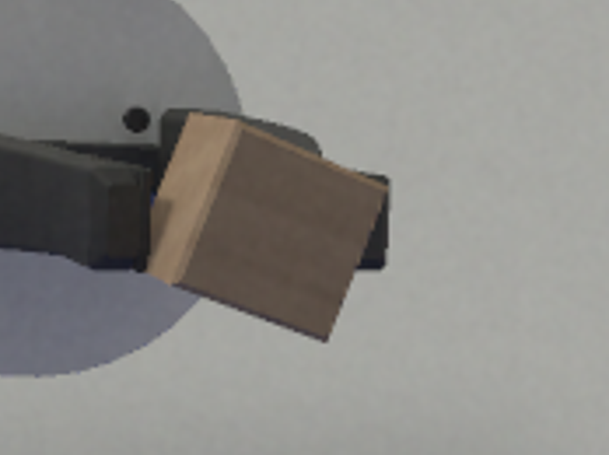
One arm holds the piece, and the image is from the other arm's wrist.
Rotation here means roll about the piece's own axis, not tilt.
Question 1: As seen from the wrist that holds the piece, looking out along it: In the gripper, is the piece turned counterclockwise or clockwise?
counterclockwise
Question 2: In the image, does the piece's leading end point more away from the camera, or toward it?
toward
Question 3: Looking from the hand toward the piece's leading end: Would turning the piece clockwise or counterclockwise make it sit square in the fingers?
clockwise
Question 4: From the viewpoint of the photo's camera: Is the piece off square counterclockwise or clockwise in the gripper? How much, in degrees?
clockwise, 20.5°
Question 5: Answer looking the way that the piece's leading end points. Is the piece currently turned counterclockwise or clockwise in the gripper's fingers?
counterclockwise
